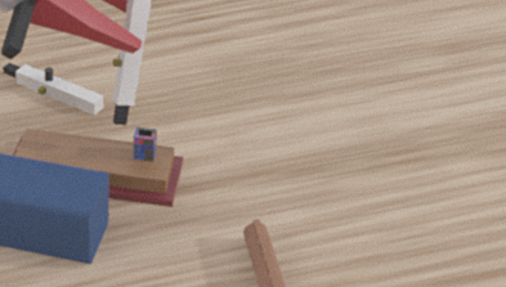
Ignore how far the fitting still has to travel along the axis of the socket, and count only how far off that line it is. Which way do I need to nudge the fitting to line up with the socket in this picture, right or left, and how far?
Right, 11.9 mm

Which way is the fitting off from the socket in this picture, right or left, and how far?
Left, 11.9 mm

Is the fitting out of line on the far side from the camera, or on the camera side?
On the far side from the camera, 3.1 mm.

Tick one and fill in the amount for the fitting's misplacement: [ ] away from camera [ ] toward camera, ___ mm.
Away from camera, 3.1 mm

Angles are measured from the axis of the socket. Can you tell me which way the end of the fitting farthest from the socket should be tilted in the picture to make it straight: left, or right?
Left

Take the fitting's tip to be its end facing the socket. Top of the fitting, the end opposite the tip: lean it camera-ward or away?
Camera-ward

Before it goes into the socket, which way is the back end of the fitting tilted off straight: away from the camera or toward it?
The back end is tilted 18° away from the camera.

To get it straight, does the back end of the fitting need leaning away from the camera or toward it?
Toward the camera
